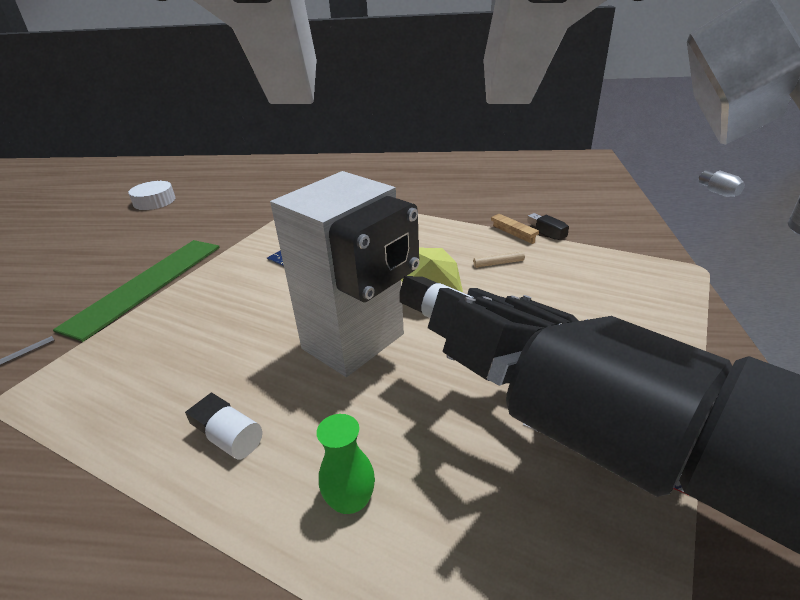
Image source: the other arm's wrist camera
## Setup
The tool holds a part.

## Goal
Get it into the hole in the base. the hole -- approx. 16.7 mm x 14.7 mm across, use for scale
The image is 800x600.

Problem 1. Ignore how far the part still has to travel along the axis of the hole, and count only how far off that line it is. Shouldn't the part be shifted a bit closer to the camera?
Yes
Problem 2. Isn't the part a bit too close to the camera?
No
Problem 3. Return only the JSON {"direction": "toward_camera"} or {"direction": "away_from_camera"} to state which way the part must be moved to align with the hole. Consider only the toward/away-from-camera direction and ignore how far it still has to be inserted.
{"direction": "toward_camera"}
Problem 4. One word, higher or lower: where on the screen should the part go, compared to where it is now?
higher
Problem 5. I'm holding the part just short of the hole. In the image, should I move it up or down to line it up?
up
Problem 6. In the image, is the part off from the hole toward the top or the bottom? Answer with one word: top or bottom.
bottom
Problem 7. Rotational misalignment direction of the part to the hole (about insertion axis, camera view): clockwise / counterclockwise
clockwise
